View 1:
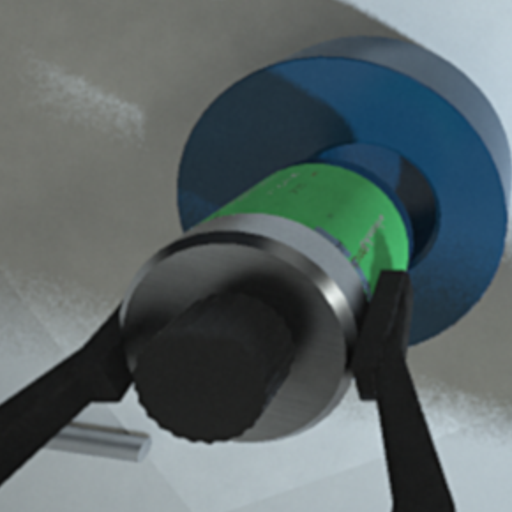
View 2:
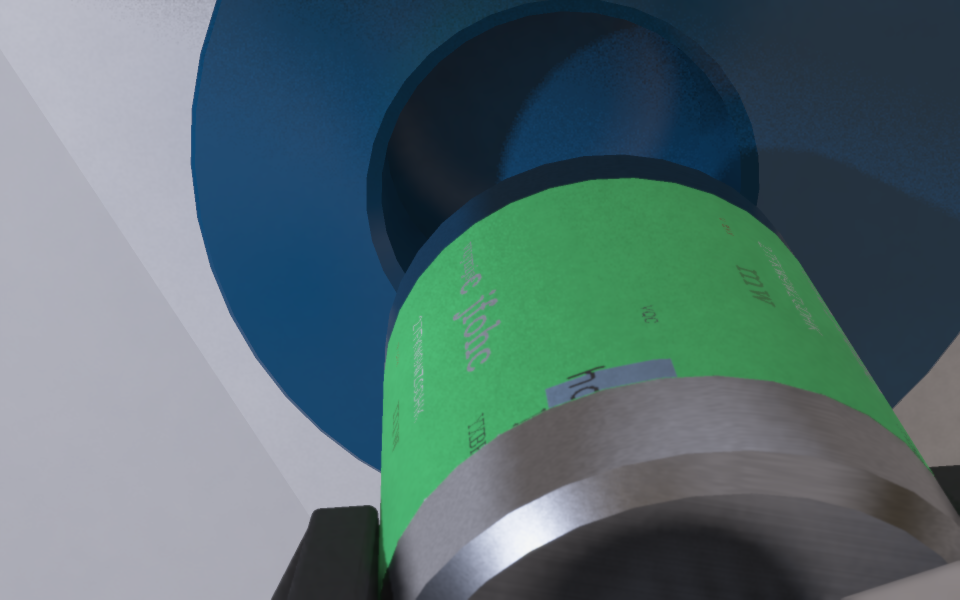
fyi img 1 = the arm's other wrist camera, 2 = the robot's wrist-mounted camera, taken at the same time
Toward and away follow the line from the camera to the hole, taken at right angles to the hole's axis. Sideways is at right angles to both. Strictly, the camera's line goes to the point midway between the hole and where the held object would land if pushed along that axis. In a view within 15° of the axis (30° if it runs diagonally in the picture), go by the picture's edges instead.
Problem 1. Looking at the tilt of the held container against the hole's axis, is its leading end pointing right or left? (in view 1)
right
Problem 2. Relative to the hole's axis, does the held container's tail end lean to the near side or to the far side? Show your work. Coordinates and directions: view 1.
If it were straight, the held container would be seen about 34° from end-on
It's seen about 30° from end-on
Its tail end leans 34 - 30 = 4° to the near side, so its leading end points to the far side
Answer: near side
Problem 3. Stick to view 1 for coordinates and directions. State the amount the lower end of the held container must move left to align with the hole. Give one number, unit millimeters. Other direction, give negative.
-4.4
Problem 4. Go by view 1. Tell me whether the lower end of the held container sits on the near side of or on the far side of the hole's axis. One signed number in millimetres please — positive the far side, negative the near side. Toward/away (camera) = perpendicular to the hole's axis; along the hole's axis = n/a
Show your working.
View 1: leading end at (332, 235), hole at (363, 213)
View 2: leading end at (594, 342), hole at (563, 198)
Let g be the gap along the axis, d the offset away from view 1's camera, and s the offset to the right in view 1
s ≈ -4.4 mm
In view 1 it looks 9.8 mm out along the axis: 0.51 g + 0.86 d + 0.02 s = 9.8
In view 2 it looks 17.0 mm out along the axis: 0.35 g - 0.57 d - 0.74 s = 17.0
Solving: g = 29.5 mm, d = -6.0 mm
Answer: -6.0
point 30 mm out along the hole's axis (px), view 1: (334, 258)
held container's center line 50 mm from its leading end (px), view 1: (248, 331)
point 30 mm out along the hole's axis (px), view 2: (593, 288)
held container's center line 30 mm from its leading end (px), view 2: (639, 508)
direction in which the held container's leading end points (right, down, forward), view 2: [-0.06, -0.49, 0.87]
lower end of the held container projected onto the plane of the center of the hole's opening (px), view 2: (565, 248)
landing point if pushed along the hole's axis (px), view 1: (361, 194)
